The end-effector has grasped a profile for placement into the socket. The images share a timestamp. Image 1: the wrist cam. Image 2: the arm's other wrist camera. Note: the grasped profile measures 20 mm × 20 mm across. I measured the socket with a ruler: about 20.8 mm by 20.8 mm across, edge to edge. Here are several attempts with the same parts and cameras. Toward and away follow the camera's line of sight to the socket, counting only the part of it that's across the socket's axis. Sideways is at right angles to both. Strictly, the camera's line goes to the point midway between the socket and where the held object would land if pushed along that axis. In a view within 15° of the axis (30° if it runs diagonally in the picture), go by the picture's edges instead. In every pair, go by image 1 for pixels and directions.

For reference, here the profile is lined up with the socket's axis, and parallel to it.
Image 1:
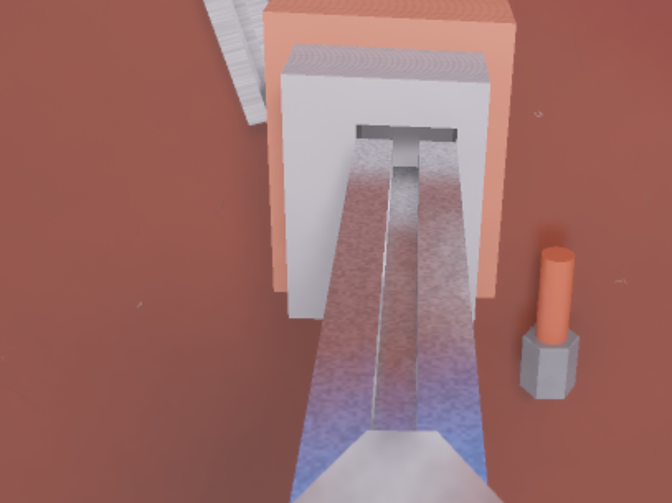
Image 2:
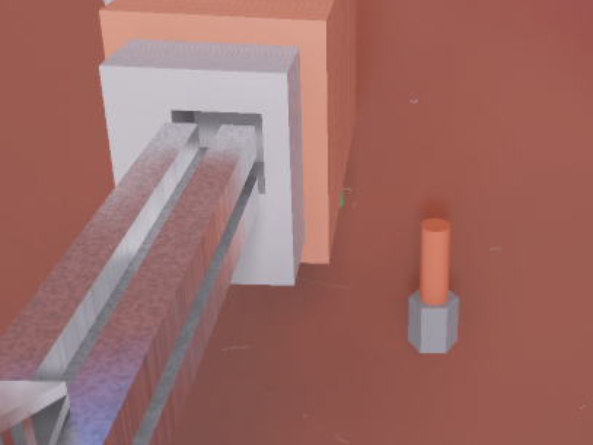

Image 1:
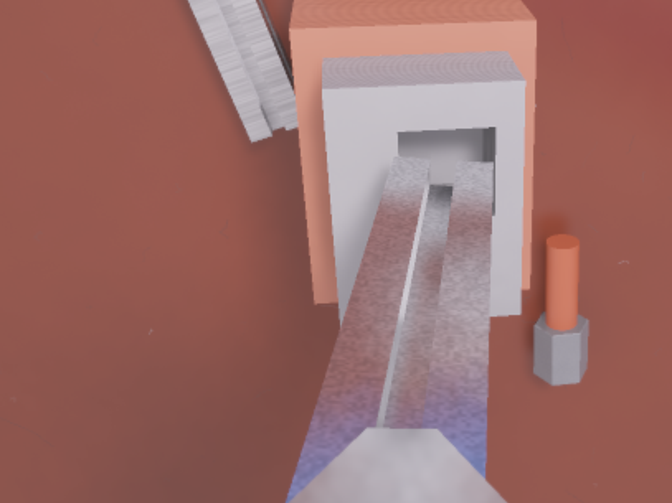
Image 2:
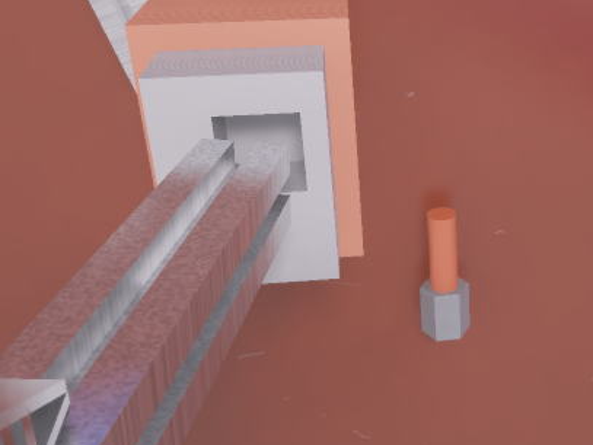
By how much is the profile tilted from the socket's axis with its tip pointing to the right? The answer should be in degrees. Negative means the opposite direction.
8

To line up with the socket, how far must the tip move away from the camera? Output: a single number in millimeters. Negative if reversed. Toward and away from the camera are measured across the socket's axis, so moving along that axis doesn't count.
-2

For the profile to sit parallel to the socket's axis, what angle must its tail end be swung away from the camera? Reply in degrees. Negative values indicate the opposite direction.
4

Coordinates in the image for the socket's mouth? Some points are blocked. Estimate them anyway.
(447, 175)

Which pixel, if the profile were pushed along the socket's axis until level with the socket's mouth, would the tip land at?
(436, 185)

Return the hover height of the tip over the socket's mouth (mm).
11

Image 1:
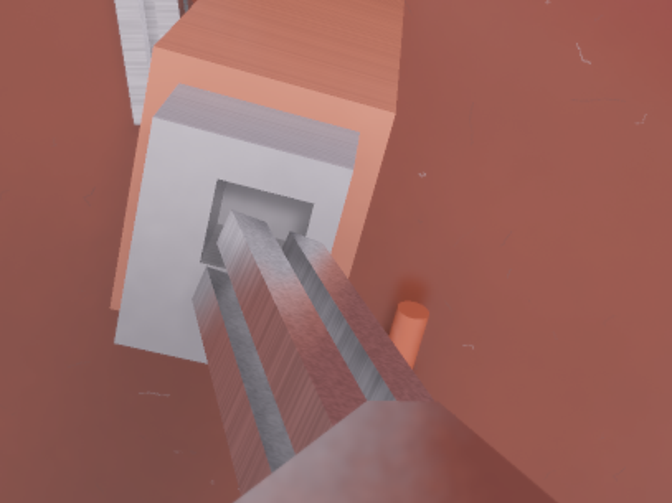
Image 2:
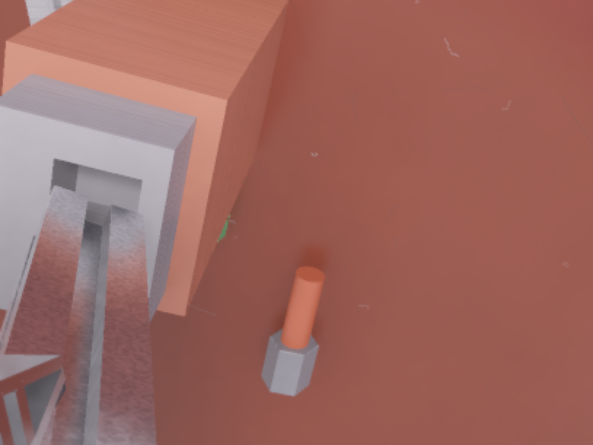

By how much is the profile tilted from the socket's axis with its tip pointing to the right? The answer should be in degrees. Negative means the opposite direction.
-13

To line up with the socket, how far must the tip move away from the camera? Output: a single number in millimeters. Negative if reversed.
0

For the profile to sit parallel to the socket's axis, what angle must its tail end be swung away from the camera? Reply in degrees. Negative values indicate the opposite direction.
14

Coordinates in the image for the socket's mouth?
(256, 233)

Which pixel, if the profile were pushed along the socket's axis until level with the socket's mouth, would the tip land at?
(269, 237)

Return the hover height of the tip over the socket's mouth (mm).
15
